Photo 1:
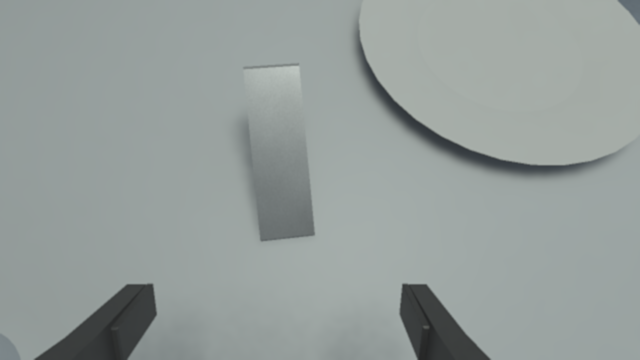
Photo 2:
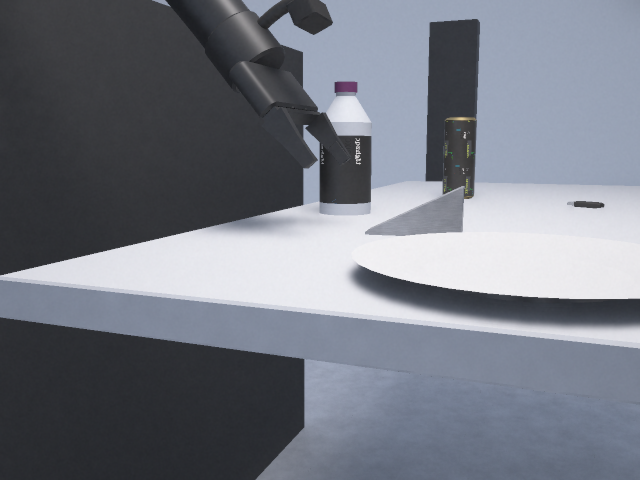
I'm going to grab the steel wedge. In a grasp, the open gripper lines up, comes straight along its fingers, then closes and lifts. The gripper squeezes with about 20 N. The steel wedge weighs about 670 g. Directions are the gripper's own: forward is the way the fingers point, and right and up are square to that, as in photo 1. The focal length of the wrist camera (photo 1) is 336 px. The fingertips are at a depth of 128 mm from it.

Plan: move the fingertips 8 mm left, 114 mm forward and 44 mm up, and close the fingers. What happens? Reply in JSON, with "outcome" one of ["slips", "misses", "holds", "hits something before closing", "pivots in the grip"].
{"outcome": "holds"}

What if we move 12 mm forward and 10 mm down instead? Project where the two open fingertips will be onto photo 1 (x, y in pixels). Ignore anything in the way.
(171, 301) and (390, 300)

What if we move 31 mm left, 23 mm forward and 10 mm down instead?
(109, 286) and (317, 287)

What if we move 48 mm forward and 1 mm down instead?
(197, 243) and (375, 244)
